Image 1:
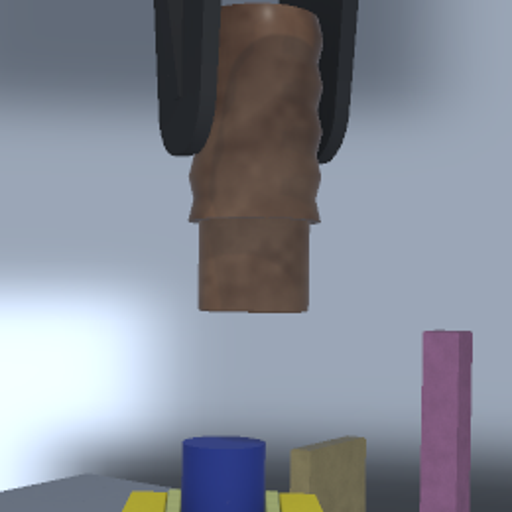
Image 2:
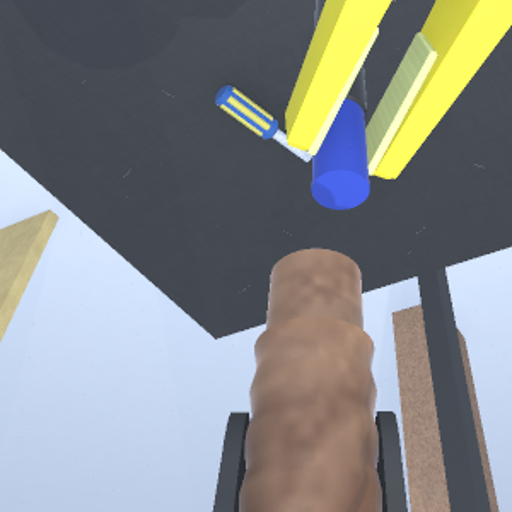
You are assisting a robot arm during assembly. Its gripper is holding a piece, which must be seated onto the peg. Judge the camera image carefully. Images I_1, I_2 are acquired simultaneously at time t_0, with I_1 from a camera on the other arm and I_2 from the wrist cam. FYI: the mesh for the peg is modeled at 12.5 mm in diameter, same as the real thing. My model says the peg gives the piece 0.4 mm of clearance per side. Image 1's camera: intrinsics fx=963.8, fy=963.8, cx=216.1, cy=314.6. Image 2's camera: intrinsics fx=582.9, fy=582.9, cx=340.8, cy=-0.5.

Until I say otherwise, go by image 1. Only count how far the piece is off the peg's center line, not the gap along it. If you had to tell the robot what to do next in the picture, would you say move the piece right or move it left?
I'd say move it left.
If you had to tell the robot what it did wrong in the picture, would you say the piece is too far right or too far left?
I'd say it's too far right.
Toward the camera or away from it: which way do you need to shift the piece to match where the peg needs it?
Toward
